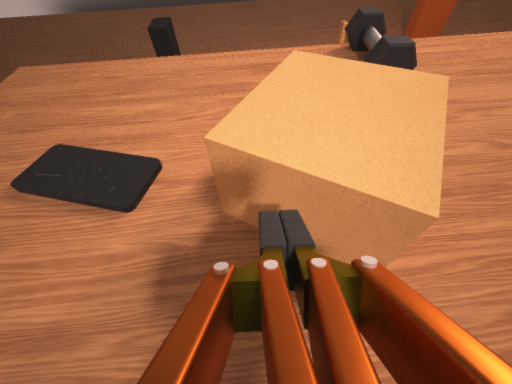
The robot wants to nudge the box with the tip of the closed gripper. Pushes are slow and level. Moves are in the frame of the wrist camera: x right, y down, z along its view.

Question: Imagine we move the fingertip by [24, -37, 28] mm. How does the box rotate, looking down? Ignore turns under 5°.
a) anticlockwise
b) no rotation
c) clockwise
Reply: b

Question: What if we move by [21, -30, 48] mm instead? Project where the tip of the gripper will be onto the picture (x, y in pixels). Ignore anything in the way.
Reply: [300, 177]

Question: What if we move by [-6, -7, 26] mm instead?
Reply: [265, 211]
